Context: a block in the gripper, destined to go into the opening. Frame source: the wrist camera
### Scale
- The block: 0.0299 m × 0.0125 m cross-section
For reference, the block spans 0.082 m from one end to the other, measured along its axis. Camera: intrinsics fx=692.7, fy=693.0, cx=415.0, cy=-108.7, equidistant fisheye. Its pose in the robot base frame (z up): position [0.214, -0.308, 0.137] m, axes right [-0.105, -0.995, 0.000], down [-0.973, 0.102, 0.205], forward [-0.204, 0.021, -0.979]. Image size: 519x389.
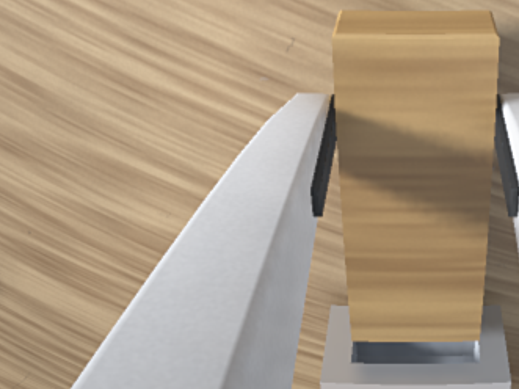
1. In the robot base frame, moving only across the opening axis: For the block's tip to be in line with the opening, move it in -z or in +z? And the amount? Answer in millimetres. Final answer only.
-z, 0.3 mm
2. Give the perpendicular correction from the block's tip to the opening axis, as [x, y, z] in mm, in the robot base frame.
[0.0, 0.0, -0.3]
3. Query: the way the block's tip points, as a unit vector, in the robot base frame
[-0.99, 0.10, -0.01]
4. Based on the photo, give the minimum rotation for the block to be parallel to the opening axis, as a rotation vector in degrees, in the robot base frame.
[0, 0, 0]
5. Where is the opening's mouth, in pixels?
(415, 344)
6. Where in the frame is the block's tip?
(415, 325)
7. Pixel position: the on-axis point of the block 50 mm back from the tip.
(415, 163)
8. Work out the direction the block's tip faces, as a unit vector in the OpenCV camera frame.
[0.00, 0.98, 0.21]
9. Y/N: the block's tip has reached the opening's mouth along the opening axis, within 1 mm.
No
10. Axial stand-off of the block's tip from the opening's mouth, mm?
7.8 mm
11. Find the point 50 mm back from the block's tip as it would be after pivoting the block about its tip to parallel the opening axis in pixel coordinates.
(415, 163)
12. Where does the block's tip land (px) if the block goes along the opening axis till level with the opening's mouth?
(415, 345)
